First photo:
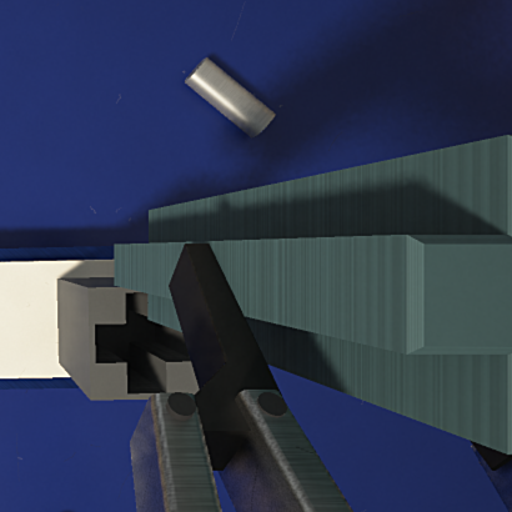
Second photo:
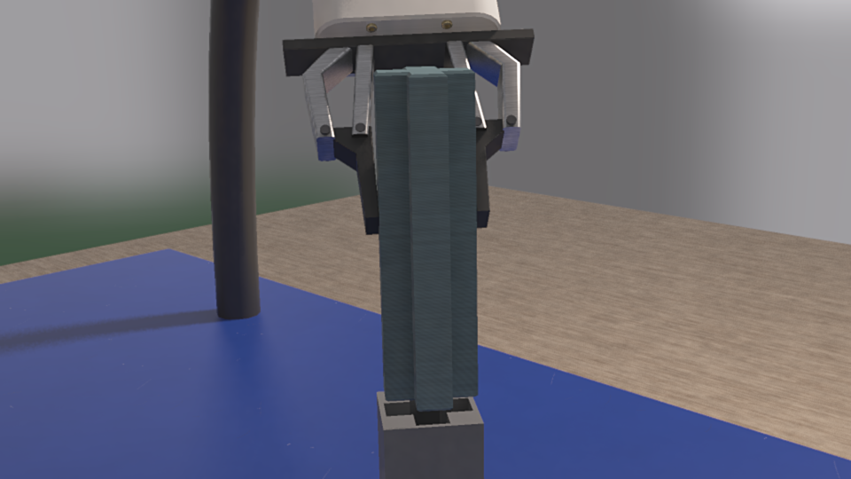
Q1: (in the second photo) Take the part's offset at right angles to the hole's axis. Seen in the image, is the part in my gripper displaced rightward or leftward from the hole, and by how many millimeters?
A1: Rightward, 1.2 mm
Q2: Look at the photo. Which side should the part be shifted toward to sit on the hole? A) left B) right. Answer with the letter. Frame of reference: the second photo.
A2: A
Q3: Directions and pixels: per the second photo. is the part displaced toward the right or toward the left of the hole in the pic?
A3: toward the right
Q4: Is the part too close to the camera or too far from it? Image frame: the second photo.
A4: Too close
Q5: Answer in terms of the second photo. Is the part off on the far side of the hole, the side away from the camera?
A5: No
